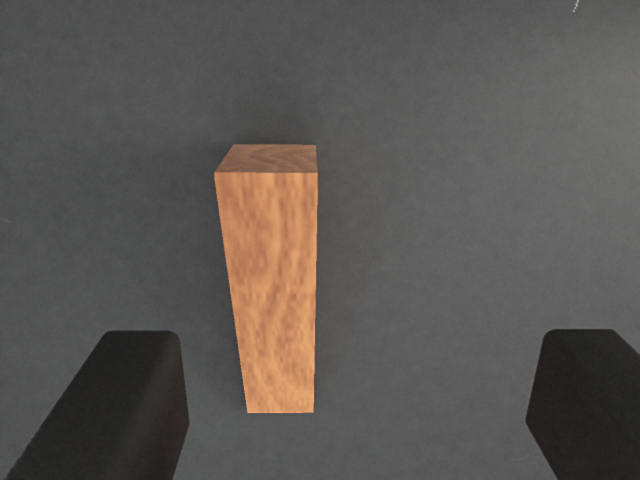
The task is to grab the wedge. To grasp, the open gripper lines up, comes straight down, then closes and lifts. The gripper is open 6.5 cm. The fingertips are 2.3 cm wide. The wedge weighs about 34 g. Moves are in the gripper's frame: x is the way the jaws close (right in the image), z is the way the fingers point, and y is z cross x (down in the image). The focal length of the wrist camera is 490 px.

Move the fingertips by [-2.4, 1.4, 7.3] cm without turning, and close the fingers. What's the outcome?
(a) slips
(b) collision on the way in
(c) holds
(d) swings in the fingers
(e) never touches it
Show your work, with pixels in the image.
Open fingertips: [167, 272] and [362, 272]
Their height above the table: 1.2 cm
Way in: clear.
The fingers overlap it by 1.6 cm from their tips.
Width at the pads: 2.5 cm
Once gripped, the pads press on it head-on.
Weight: about 34 g
Center of mass: [275, 268], 0.1 cm horizontally from the middle of where it's gripped
The pads can hold that.
Answer: c

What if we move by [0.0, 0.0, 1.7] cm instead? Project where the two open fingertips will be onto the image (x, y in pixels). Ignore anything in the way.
[203, 329] and [499, 328]

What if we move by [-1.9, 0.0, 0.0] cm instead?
[83, 379] and [431, 377]

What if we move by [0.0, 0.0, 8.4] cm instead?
[241, 222] and [429, 222]

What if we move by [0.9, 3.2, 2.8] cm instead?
[256, 409] and [499, 407]

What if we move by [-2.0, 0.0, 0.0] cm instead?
[77, 379] and [426, 377]

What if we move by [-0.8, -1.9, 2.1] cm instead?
[163, 241] and [469, 241]
